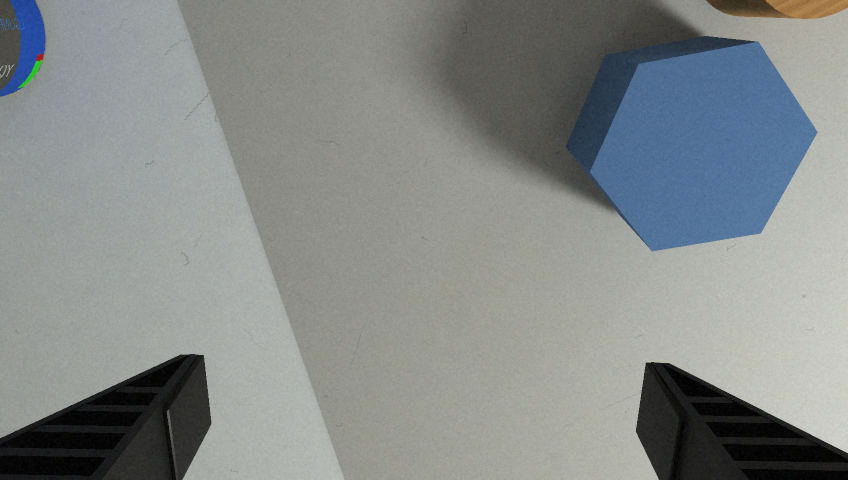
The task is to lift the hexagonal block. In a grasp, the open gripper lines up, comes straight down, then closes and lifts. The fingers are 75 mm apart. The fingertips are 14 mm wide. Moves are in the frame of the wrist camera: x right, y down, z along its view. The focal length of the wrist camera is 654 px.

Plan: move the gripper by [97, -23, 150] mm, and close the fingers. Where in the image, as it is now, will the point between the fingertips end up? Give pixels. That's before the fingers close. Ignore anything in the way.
[663, 249]

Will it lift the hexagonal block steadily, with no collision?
No.

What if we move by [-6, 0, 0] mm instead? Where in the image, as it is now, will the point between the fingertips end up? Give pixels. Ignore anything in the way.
[387, 393]

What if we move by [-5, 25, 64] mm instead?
[407, 430]

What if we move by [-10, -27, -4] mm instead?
[361, 235]
